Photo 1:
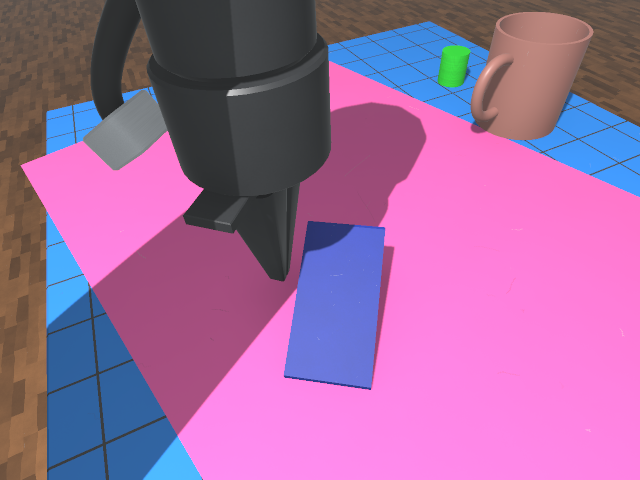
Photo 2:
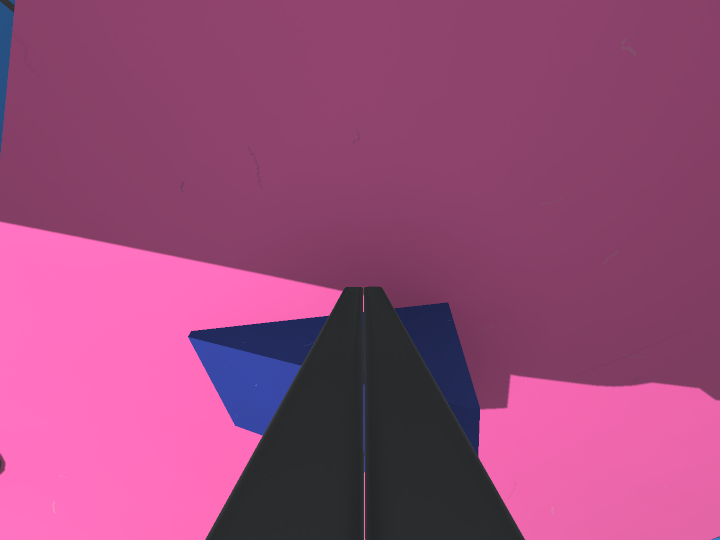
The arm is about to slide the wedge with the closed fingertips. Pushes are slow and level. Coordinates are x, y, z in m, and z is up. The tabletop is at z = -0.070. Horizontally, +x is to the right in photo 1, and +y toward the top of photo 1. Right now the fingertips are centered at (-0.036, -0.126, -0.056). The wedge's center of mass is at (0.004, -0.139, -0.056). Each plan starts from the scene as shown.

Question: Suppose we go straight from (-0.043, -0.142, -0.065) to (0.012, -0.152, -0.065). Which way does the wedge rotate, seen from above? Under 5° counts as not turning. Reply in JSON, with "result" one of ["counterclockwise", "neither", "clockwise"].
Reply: {"result": "counterclockwise"}

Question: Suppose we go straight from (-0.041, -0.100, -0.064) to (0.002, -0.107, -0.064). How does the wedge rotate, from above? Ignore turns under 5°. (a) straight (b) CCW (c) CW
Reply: c

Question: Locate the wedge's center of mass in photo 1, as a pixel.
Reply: (340, 288)

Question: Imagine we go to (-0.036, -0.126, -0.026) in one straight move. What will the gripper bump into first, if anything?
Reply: Nothing

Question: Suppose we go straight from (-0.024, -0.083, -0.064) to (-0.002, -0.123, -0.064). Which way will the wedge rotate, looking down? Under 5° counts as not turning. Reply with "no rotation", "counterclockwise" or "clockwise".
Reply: no rotation
